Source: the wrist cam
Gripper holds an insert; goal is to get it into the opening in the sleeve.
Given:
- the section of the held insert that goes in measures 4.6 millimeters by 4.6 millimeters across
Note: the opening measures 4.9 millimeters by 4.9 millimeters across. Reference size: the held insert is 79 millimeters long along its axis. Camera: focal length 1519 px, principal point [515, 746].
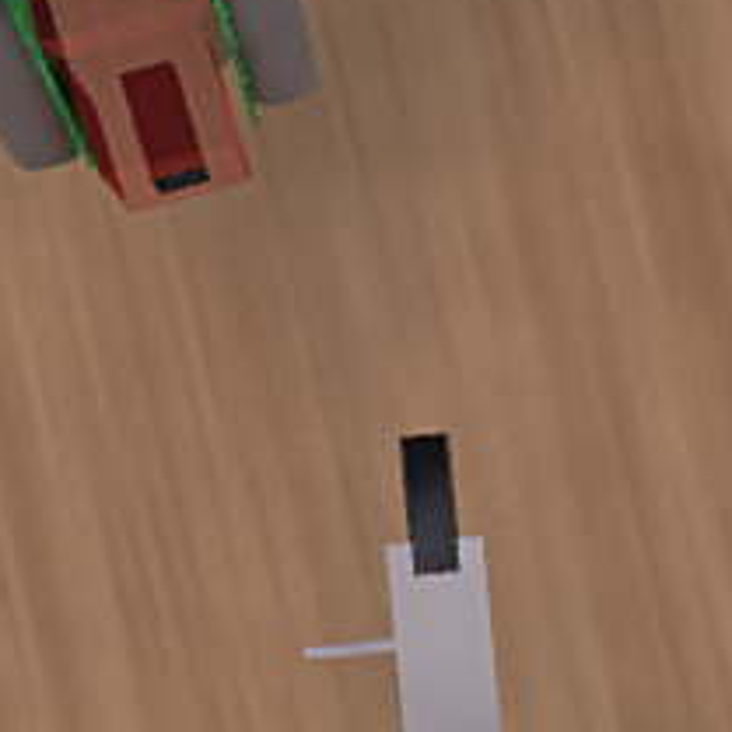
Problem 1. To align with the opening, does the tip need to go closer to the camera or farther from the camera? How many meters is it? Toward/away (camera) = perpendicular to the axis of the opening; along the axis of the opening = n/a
farther, 0.0043 m
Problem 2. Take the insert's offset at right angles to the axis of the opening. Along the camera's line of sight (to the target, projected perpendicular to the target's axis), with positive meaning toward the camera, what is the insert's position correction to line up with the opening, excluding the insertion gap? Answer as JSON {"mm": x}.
{"mm": -4.3}
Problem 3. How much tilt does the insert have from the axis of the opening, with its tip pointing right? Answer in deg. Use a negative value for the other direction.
11.1
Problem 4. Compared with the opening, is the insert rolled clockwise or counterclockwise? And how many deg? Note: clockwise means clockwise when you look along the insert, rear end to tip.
Hard to tell from this view: somewhere between 14.0° clockwise and 19.0° counterclockwise. A closer look or another angle would help.
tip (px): [424, 437]
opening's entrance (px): [181, 181]
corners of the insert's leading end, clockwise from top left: [398, 436], [449, 432], [449, 438], [400, 443]
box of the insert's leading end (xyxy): [398, 432, 449, 443]
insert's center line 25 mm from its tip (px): [450, 710]
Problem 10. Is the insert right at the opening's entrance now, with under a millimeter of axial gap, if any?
no
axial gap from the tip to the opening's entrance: 0.0287 m
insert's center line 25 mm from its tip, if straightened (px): [501, 699]
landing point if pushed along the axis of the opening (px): [332, 124]
